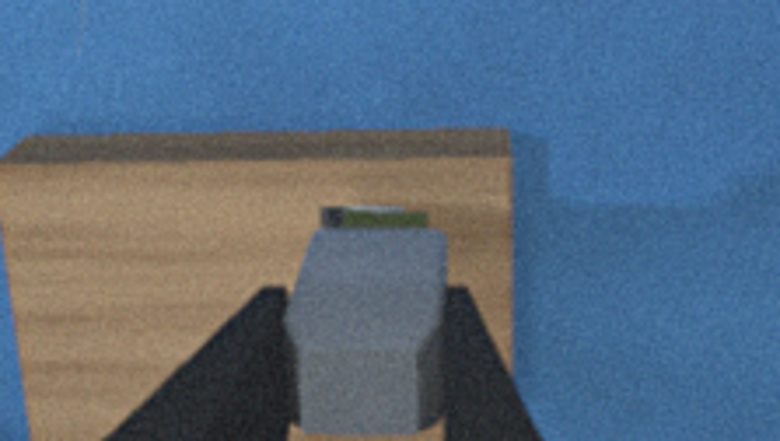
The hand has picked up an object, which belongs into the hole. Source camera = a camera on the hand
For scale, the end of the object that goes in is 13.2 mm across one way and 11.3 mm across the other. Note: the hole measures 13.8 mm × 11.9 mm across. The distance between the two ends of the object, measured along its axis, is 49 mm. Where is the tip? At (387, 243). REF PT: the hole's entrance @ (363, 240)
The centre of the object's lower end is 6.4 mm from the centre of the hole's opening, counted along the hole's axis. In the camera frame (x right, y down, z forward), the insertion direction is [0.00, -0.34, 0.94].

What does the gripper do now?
Tilt the object's back end 2 degrees toward the viewer, pivoting on its tip. Move the object 3.9 mm to the left and 2.5 mm away from the viewer. Then slide it straight in.
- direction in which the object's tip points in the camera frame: [0.03, -0.37, 0.93]
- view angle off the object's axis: 22 degrees
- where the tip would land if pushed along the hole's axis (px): (389, 230)
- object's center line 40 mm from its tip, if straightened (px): (374, 348)
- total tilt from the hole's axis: 3 degrees
